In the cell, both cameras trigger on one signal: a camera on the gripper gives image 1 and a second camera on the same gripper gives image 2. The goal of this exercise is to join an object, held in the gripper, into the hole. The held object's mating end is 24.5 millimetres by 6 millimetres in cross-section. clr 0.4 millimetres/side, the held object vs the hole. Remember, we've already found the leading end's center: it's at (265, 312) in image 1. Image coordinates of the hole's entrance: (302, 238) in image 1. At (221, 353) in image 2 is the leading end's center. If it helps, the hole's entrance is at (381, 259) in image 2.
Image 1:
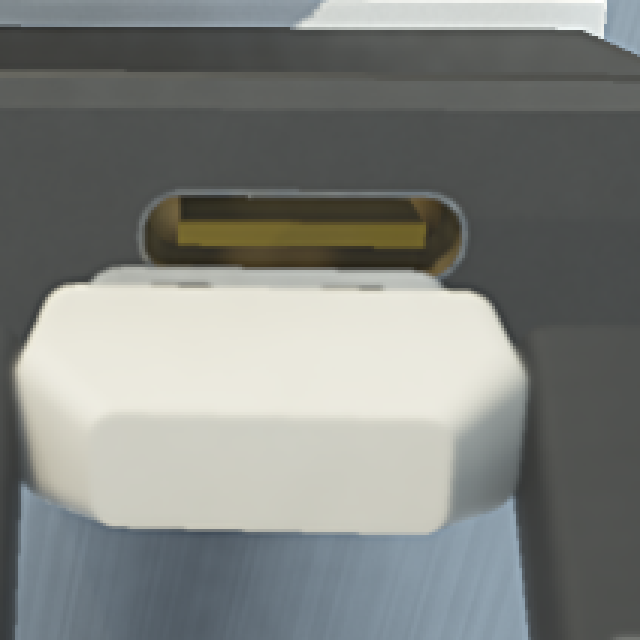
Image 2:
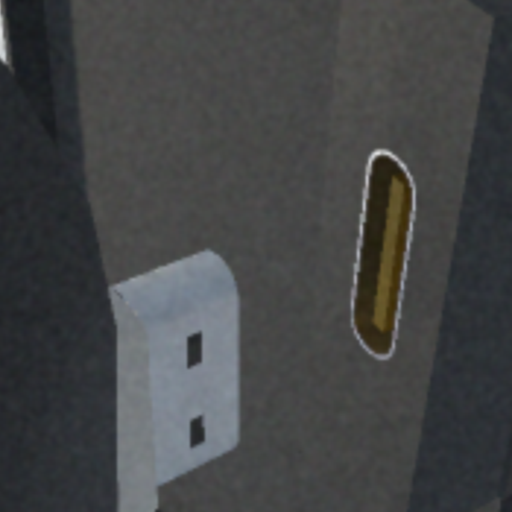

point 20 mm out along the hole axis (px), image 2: (214, 325)
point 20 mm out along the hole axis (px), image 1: (322, 311)
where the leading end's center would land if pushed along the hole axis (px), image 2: (379, 288)
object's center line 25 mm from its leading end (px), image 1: (268, 455)
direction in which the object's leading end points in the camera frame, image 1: [0.06, -0.37, 0.93]
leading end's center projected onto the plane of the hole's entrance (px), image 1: (255, 240)
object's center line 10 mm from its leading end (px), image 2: (127, 395)
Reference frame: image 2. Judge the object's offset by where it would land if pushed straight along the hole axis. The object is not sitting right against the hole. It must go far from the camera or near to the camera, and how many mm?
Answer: Near to the camera, by 2.6 mm.
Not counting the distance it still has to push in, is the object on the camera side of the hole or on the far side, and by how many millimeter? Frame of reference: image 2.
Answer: On the far side, 2.6 mm.
